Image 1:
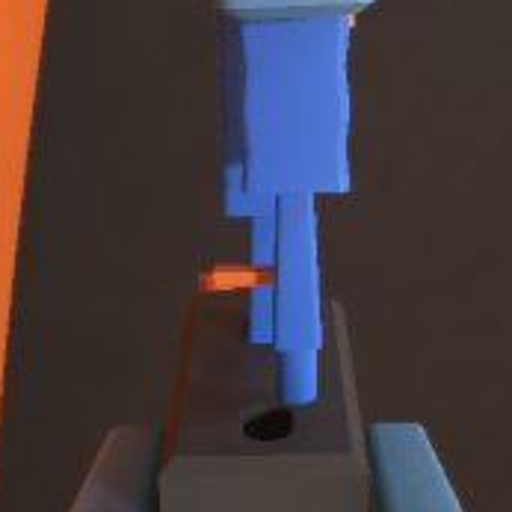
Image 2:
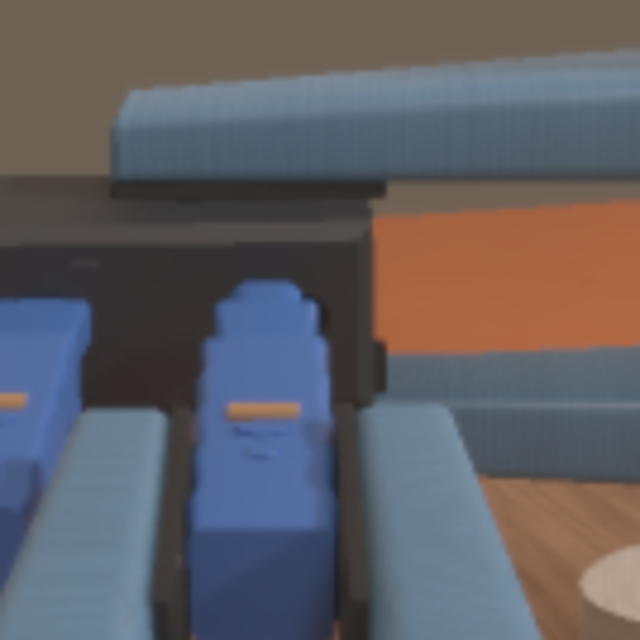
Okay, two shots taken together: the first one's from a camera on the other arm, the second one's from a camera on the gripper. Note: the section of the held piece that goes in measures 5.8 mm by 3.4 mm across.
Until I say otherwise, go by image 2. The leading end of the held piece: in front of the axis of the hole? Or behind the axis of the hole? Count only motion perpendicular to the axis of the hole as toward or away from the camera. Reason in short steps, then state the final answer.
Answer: Image 2: leading end at (265, 300), hole at (287, 320)
Image 1: leading end at (296, 389), hole at (267, 420)
Let g be the gap along the axis, d the offset away from image 2's camera, and s the offset to the right in image 2
s ≈ -1.7 mm
In image 2 it looks -1.6 mm out along the axis: 0.36 g + 0.93 d + 0.02 s = -1.6
In image 1 it looks 2.6 mm out along the axis: 0.88 g + 0.01 d - 0.47 s = 2.6
Solving: g = 2.1 mm, d = -2.5 mm
=> In front
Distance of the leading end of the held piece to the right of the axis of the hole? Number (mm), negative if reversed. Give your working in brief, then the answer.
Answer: Leading end at (265, 300), hole at (287, 320)
Gap along the axis ≈ 2.1 mm
Pushed straight in, it lands at (265, 291)
Its miss has a component of 21.3 px to the left
Scale that way ≈ 12.29 px/mm
Offset = 21.3 / 12.29 = 1.7 mm
=> -1.7
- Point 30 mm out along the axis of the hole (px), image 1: (260, 69)
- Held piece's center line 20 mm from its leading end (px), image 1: (294, 163)
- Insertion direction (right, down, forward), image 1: [0.03, 0.96, 0.27]
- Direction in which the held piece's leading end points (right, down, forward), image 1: [0.03, 0.96, 0.27]
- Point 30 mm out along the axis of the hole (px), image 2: (291, 479)
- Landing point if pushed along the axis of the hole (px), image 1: (296, 411)
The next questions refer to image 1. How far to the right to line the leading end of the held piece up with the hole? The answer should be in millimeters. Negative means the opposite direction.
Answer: -2.5
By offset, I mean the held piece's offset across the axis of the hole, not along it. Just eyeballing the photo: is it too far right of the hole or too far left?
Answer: It's too far right.
